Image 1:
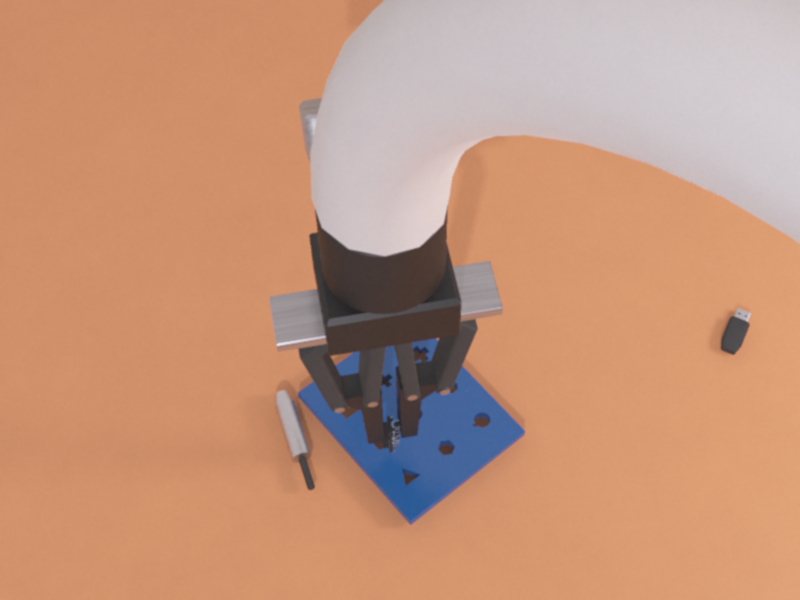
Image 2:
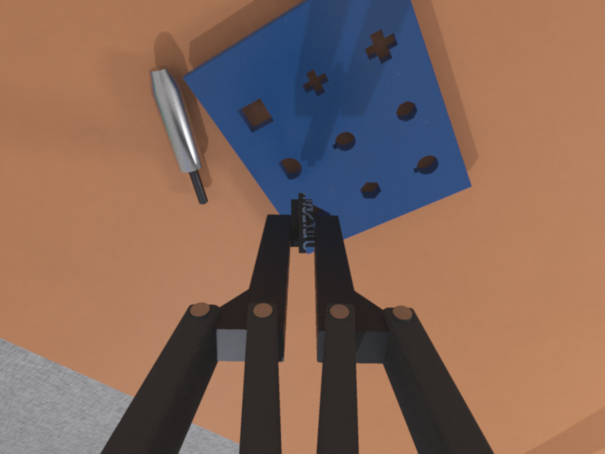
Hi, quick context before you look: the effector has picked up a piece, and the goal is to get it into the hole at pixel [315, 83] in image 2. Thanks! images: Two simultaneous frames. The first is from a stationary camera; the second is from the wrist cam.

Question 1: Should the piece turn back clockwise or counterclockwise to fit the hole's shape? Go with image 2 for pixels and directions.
counterclockwise
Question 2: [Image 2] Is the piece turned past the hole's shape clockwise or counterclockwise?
clockwise
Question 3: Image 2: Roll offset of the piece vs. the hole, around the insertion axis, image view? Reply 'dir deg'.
cw 29
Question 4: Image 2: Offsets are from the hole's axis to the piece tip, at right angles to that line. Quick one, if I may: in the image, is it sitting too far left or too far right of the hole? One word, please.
left
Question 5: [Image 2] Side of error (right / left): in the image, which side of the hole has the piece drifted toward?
Left
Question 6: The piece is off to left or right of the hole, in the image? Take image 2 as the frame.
Left
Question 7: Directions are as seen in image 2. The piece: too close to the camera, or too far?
Too far
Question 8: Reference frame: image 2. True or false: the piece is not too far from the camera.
False
